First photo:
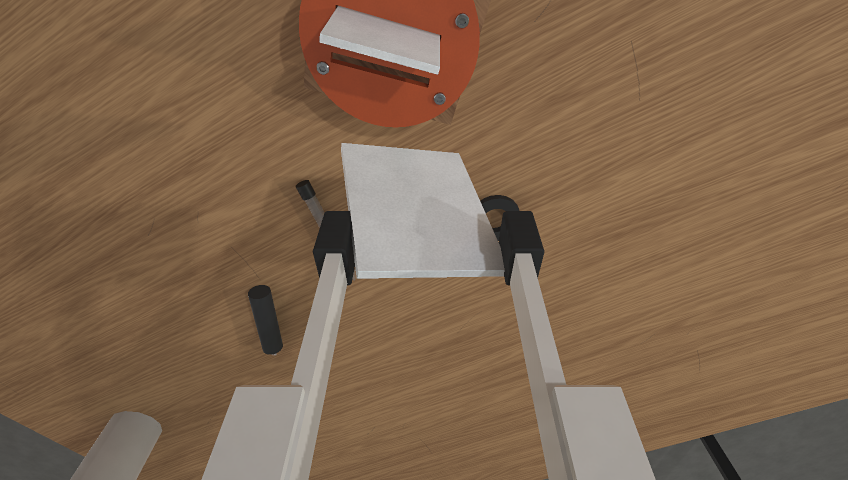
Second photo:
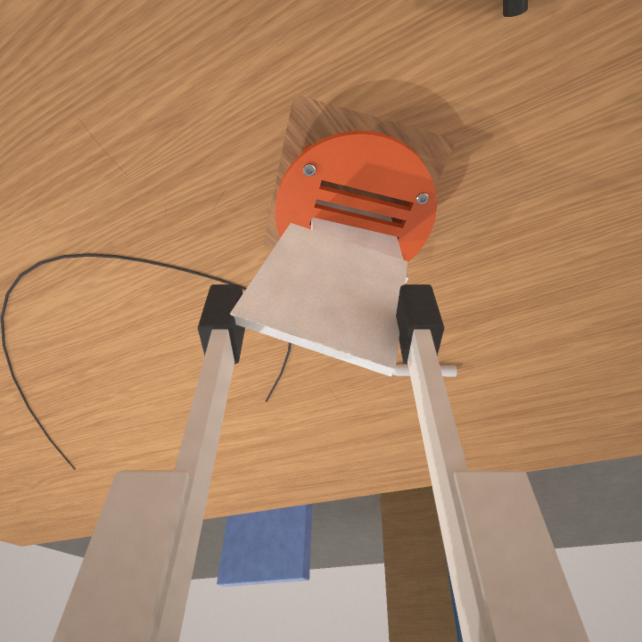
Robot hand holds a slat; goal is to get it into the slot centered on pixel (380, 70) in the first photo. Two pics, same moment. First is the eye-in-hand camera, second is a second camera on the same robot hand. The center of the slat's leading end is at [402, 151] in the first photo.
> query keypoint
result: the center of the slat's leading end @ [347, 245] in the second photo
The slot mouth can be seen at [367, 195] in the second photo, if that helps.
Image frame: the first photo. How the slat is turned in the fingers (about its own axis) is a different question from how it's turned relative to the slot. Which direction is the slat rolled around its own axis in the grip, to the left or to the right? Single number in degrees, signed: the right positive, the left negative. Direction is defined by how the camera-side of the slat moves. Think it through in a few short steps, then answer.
Across its leading end, its midline runs from [341, 146] to [457, 156]
Square in the fingers, that would run from [341, 159] to [460, 144]
So it's rolled about 14° to the right
Final answer: +14

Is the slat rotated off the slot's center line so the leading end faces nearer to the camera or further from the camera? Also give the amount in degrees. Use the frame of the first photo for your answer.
1° nearer

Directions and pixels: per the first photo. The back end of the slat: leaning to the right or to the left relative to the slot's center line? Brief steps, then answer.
Leading end at [402, 151]
50 mm back along its center line: [426, 235]
If it were straight, that would be at [392, 229]
The difference has a component of 34.8 px to the right
At about 2.94 px/mm, that's 34.8 / 2.94 = 11.8 mm
Its back end leans asin(11.8 / 50) = 14° that way, so its leading end points to the left
Final answer: Right

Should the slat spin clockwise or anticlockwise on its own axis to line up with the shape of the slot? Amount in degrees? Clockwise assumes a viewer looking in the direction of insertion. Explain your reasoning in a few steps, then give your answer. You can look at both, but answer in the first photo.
Across its leading end, its midline runs from [341, 146] to [457, 156]
Matched to the slot, that would run from [341, 145] to [457, 157]
So it's rolled about 1° anticlockwise
Final answer: 1° clockwise

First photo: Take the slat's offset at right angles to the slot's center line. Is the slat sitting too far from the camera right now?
Yes

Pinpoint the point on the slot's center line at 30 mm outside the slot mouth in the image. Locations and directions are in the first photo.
[374, 94]

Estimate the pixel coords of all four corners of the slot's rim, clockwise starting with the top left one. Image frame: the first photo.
[331, 51], [430, 78], [427, 87], [330, 62]

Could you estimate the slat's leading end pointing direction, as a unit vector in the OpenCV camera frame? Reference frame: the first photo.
[-0.21, -0.73, 0.65]

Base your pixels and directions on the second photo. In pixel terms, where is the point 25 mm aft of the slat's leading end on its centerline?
[337, 275]

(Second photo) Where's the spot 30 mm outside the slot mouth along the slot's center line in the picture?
[372, 222]

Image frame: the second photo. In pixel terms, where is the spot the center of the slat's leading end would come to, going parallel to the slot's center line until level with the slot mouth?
[340, 180]

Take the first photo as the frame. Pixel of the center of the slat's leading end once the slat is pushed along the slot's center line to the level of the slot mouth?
[409, 87]
